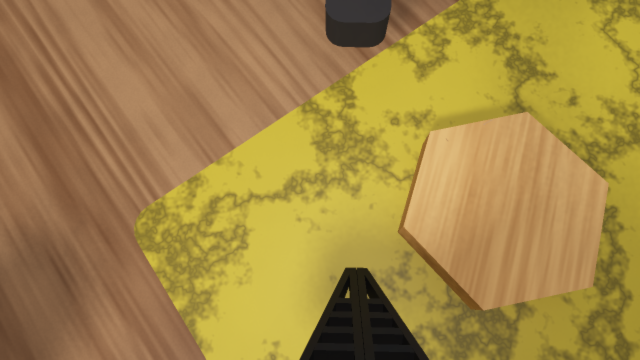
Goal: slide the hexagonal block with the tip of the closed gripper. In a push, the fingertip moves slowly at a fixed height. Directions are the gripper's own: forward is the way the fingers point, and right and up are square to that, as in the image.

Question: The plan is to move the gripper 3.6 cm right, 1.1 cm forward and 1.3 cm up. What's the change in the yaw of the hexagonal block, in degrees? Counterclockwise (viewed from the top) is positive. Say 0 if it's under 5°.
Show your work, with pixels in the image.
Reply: The push goes from (356, 273) to (446, 232).
In the image, it goes mostly right.
The center of mass is at (499, 208).
The push's line passes through the center of mass.
Pushing right, through the center of mass, slides it with almost no turn.
Answer: 0

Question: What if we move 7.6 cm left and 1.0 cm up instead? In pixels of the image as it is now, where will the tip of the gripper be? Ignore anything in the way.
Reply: (162, 249)
